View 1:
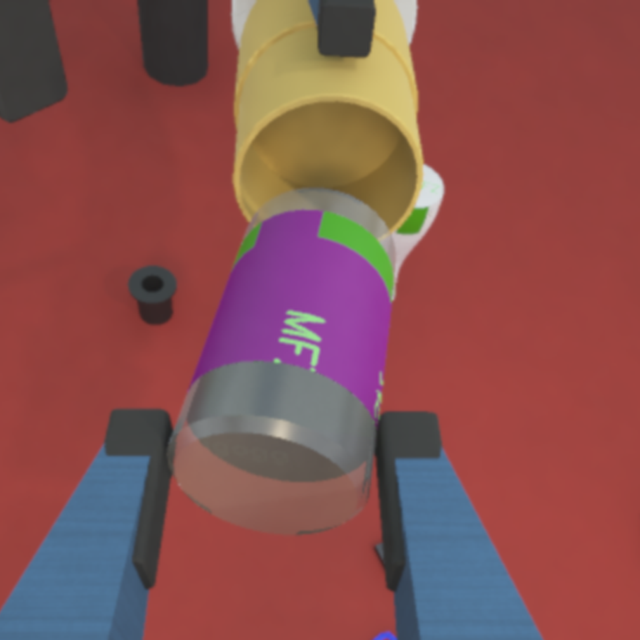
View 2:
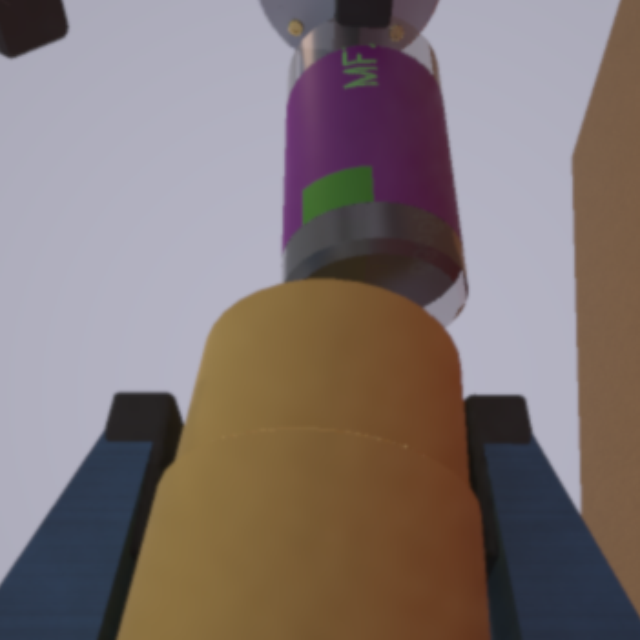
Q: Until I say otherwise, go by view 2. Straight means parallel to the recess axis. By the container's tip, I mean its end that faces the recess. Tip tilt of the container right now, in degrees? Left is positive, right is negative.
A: -5°

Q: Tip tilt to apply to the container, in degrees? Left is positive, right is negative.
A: +5°

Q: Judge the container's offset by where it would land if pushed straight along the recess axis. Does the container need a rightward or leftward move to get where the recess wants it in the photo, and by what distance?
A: Leftward, 7.3 mm

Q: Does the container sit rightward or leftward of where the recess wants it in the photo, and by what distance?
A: Rightward, 7.3 mm

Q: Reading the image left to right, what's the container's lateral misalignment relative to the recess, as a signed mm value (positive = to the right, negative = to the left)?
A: +7.3 mm

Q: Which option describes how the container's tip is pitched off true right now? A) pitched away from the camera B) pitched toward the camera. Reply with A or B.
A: A

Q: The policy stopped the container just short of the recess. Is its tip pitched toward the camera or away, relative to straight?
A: Its tip is pitched away from the camera.

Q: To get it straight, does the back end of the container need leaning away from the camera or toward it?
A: Away from the camera

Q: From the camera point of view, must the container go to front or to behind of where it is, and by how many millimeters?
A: To behind, 1.8 mm
